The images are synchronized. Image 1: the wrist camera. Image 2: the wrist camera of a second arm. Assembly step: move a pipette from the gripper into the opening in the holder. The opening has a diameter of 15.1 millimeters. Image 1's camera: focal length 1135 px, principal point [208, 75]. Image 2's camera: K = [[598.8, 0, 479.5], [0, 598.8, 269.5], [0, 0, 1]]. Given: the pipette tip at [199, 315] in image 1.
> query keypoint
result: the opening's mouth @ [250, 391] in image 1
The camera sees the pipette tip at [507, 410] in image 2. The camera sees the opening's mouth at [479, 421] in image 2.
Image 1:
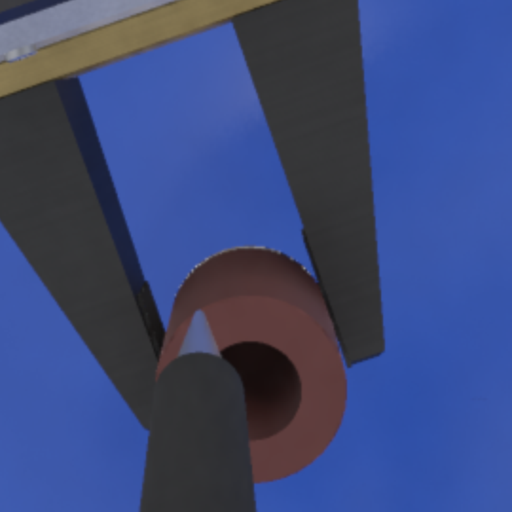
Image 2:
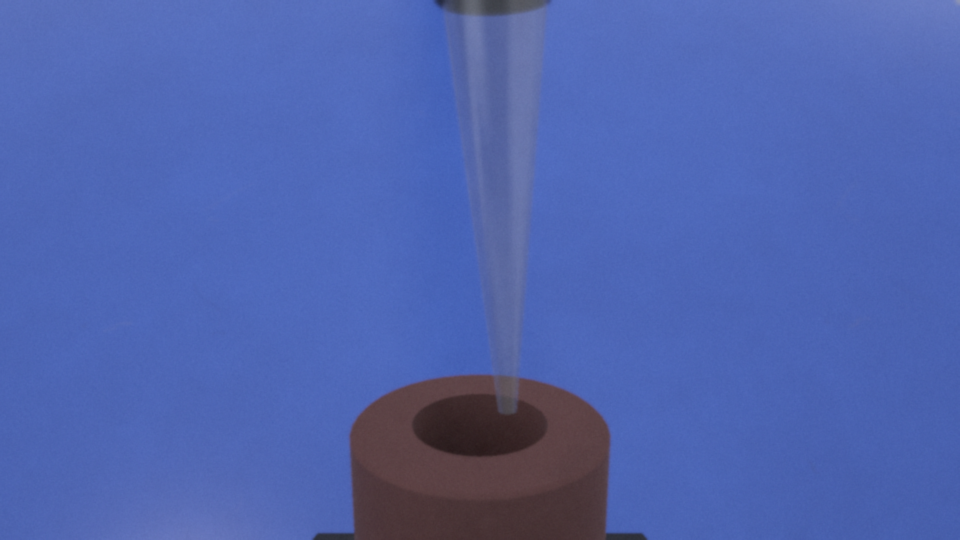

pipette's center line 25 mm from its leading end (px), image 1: [199, 373]
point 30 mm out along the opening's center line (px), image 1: [251, 475]
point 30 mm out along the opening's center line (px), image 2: [479, 148]
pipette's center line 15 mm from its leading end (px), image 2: [502, 232]
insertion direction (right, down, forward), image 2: [0.00, 0.98, 0.21]
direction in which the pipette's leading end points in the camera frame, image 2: [0.04, 0.98, 0.20]
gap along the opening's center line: 8.7 mm
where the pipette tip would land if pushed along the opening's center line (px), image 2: [506, 503]
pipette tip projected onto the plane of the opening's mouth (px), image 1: [202, 299]
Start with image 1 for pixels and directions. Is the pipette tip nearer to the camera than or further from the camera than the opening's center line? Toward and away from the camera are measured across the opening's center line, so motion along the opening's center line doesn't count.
nearer
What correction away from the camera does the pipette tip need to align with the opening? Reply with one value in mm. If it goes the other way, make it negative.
13.4
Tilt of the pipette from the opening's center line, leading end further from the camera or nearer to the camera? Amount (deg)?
0.3 degrees further
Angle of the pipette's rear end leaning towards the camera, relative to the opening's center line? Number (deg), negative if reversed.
0.3
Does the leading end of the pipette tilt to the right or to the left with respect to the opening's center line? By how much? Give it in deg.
2.2 degrees left
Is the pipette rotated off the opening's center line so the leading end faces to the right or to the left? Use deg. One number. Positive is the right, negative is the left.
-2.2
